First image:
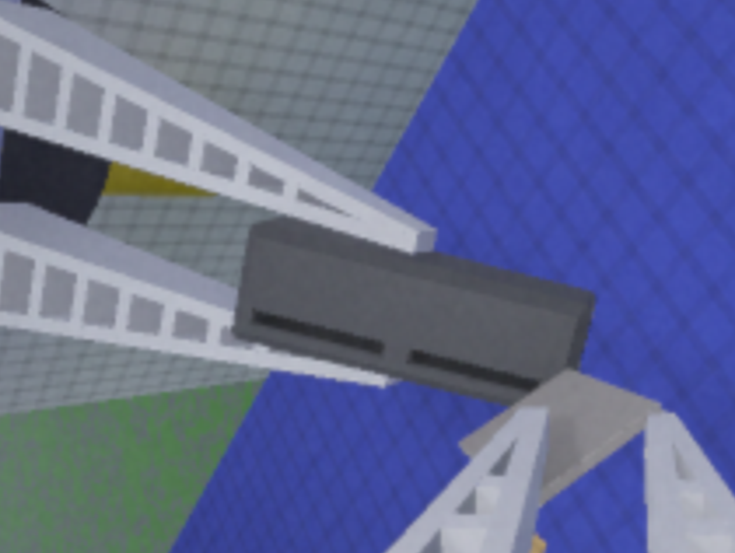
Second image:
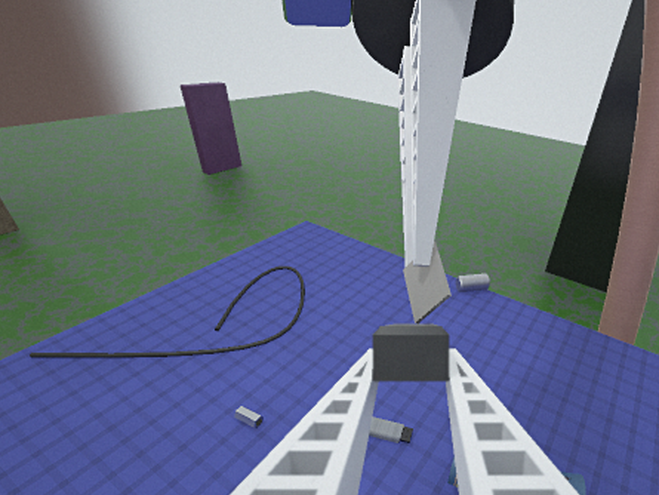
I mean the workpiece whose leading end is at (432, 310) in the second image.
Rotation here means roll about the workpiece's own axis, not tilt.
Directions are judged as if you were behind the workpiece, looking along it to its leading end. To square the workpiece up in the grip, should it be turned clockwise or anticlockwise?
Clockwise

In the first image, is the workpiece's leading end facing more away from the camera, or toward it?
Away

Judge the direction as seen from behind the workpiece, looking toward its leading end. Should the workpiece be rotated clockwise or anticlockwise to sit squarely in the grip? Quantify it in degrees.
29° clockwise

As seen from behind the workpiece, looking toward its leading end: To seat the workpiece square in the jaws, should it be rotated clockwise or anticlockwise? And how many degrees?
29° clockwise
